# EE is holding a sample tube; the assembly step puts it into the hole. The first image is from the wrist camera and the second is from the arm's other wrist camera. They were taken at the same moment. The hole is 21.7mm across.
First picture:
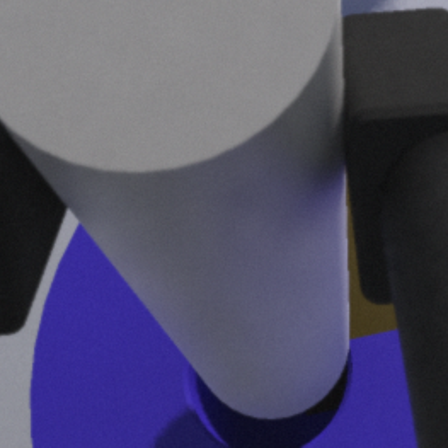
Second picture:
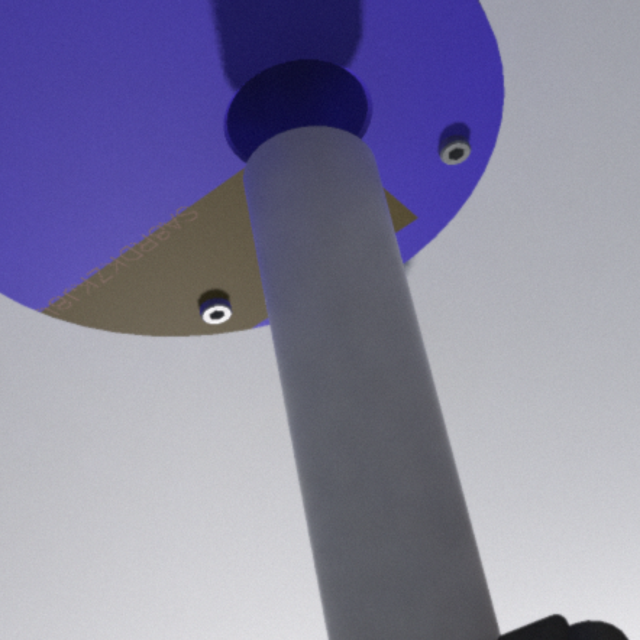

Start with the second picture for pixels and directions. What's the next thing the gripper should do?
Tilt the sample tube's tail end 5° to the right, pivoting on its leading end. Shift the sample tube 1 mm to the right and 3 mm nearer to the camera. Then guide it straight in.
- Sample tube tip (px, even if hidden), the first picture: (272, 337)
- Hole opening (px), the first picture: (267, 369)
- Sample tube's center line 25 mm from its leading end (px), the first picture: (259, 302)
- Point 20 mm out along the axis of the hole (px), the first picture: (243, 339)
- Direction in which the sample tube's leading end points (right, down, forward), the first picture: [0.03, 0.43, 0.90]
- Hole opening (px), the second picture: (299, 119)
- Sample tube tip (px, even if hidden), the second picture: (310, 171)
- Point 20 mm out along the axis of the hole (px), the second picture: (334, 215)
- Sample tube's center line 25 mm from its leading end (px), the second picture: (339, 299)
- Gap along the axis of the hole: 8 mm
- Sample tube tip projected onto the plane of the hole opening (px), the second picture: (297, 134)
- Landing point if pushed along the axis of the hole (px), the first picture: (280, 349)
